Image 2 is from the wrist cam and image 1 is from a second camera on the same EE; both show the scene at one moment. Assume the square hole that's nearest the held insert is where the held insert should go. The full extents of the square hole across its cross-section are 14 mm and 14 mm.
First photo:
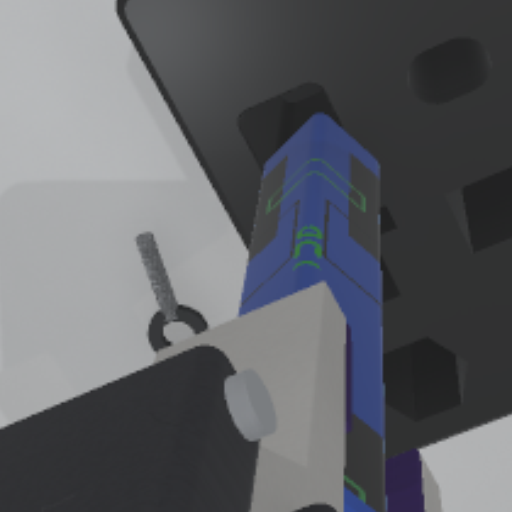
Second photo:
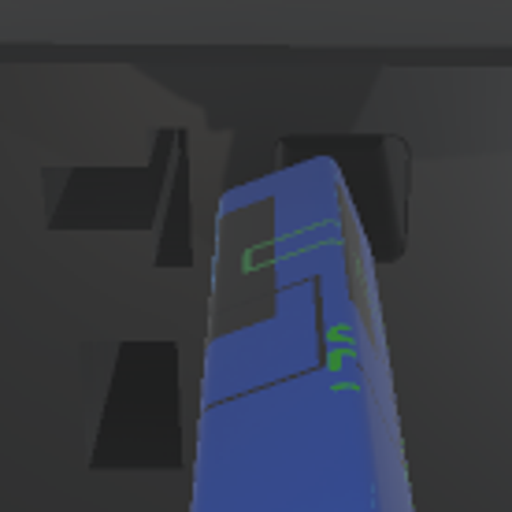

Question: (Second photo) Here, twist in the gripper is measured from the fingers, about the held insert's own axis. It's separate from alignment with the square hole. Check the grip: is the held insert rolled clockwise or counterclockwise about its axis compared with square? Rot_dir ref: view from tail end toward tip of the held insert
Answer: Counterclockwise
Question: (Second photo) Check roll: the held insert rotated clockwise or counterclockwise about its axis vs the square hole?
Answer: Counterclockwise
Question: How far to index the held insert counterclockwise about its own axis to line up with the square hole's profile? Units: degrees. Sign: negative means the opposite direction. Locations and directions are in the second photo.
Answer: -21
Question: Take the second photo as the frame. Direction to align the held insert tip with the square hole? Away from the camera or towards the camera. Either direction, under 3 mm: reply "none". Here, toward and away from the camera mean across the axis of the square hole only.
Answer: none
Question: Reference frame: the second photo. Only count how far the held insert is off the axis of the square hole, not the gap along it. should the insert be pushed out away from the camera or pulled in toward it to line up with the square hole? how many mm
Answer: pulled in toward the camera, 1.9 mm
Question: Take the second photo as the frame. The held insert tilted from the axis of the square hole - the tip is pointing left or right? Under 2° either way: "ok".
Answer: ok
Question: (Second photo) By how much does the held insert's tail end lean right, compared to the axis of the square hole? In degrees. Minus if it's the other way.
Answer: 1
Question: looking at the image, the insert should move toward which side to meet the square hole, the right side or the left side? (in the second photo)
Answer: the right side
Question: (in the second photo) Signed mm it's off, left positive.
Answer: 4.9 mm
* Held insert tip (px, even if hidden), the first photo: (321, 165)
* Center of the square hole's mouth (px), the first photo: (296, 137)
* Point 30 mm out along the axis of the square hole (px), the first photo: (287, 221)
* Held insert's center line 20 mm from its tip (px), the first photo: (317, 218)
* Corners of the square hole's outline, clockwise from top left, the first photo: (234, 116), (317, 80), (356, 158), (275, 192)
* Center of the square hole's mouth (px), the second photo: (340, 200)
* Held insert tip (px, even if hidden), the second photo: (295, 227)
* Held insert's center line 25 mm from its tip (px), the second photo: (300, 328)
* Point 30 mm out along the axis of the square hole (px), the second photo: (349, 318)
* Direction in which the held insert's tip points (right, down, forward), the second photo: [-0.03, -0.53, 0.85]
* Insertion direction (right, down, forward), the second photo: [-0.01, -0.53, 0.85]
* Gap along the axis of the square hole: 2.6 mm
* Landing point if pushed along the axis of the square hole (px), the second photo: (295, 218)
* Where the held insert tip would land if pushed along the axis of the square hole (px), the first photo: (322, 158)
